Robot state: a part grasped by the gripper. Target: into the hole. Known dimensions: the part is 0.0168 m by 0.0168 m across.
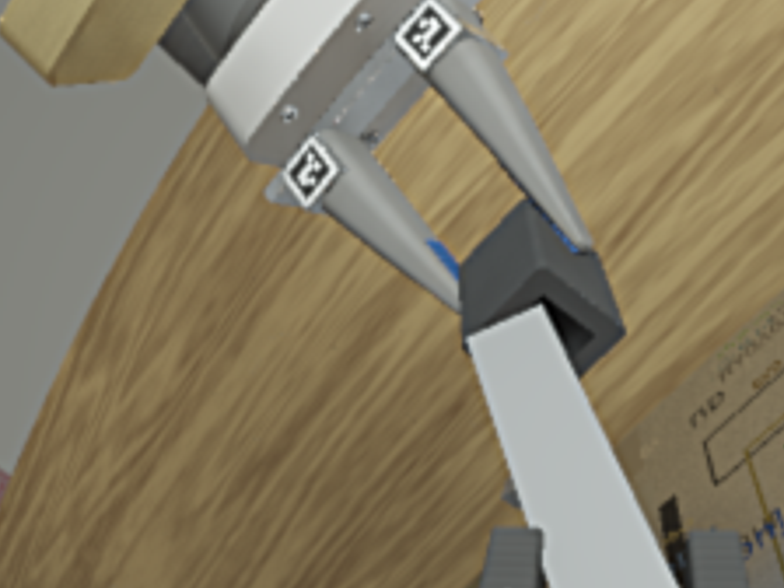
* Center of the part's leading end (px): (517, 351)
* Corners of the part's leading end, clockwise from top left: (466, 338), (541, 305), (566, 364), (495, 396)
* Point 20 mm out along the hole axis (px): (555, 388)
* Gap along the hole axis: 1.7 cm
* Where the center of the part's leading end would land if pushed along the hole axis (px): (511, 312)
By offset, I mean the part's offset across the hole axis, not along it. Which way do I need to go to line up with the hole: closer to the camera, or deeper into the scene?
Deeper into the scene.
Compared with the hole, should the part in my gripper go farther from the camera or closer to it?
It should go farther from the camera.
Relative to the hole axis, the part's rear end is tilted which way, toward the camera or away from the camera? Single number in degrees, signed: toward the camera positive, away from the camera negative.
-2
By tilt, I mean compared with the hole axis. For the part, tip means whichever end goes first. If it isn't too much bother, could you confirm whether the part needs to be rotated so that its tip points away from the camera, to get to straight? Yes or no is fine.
Yes
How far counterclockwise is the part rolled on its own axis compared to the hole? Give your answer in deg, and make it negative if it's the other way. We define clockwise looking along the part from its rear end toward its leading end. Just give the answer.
-27
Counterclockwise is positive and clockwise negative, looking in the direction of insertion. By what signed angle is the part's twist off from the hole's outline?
-27°
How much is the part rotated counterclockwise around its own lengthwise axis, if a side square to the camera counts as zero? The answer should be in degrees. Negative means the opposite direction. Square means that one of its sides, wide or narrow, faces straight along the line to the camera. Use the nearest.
2
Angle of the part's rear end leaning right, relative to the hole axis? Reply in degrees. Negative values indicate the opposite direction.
7
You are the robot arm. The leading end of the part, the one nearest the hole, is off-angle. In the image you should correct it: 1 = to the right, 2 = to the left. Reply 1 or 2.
1
